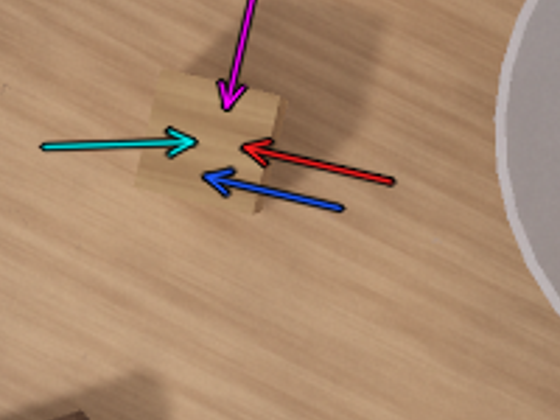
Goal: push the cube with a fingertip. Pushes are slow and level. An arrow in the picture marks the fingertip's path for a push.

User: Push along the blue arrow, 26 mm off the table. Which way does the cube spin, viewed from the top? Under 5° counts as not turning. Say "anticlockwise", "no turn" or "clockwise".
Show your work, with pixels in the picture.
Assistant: The push goes from (340, 208) to (207, 177).
In the picture, it goes mostly left.
The center of mass is at (213, 142).
The push's line passes below the center of mass.
Pushing left, below the center of mass, turns it clockwise.
Answer: clockwise
